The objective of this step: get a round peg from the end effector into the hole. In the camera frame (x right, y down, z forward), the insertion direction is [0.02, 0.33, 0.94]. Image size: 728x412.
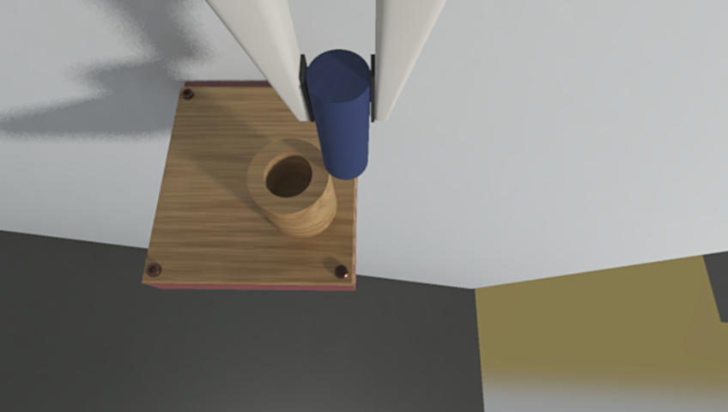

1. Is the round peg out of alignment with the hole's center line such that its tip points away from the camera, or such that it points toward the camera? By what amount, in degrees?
away, 1°
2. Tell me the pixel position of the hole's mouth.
[287, 175]
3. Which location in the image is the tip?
[345, 159]
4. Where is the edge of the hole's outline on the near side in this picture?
[294, 196]
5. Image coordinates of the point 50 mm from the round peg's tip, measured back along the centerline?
[338, 77]
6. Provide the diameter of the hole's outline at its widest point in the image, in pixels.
49 px
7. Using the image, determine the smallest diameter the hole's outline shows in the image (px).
44 px
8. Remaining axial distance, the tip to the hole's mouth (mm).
2.0 mm
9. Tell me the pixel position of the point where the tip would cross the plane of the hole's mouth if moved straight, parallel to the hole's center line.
[346, 161]
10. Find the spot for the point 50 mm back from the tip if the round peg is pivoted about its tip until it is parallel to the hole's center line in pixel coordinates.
[334, 76]
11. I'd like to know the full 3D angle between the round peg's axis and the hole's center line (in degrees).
1°
